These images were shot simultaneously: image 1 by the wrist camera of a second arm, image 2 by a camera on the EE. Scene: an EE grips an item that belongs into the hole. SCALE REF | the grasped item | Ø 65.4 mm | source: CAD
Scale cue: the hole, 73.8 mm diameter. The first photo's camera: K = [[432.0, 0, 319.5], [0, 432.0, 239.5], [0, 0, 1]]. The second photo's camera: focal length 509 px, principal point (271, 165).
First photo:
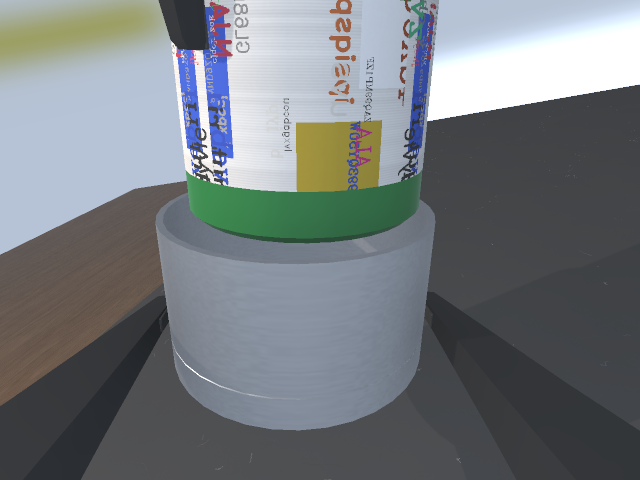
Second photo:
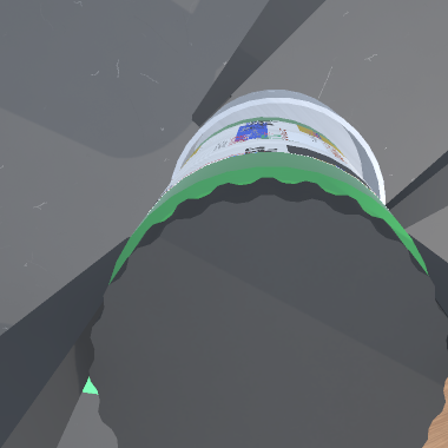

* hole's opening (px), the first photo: (297, 207)
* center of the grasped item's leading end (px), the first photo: (305, 203)
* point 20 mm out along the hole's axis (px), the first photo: (297, 137)
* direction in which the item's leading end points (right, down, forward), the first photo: [-0.01, 0.93, 0.38]
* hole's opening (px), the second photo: (277, 206)
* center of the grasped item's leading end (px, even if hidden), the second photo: (267, 207)
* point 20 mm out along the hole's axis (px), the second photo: (278, 224)
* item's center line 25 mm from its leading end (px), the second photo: (268, 230)
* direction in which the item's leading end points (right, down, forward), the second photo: [-0.01, -0.21, 0.98]
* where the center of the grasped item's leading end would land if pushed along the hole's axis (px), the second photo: (267, 207)
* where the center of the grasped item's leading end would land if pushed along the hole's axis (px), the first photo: (305, 204)
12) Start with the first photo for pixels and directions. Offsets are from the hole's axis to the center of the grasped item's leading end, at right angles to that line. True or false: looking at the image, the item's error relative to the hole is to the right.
True
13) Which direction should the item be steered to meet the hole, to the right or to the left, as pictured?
It should be steered to the left.
